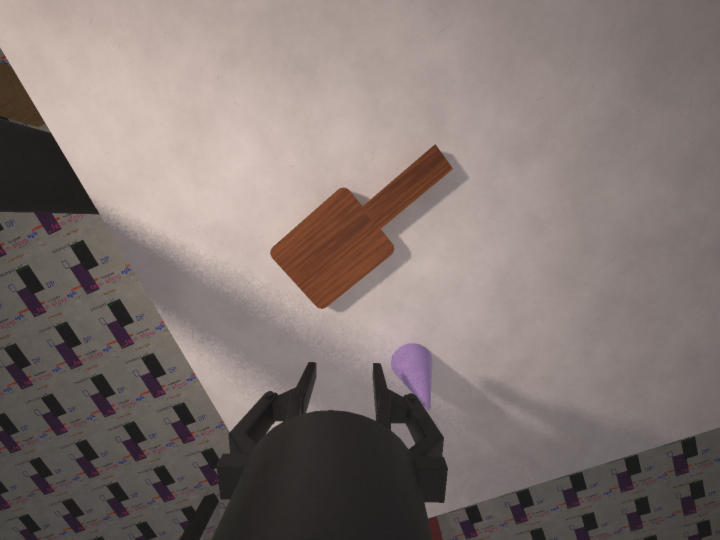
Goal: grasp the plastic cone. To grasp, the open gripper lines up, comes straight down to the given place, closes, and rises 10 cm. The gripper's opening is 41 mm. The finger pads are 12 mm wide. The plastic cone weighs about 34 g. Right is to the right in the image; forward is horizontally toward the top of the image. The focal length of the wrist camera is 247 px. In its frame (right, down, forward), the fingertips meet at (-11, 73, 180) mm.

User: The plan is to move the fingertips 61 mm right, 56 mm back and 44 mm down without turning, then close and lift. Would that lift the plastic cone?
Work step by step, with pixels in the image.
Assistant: Open fingertips: (391, 396) and (434, 396)
Their height above the table: 35 mm
Way in: clear.
The fingers overlap it by 11 mm from their tips.
They only catch its edge, so the first finger pushes it aside.
Answer: No.
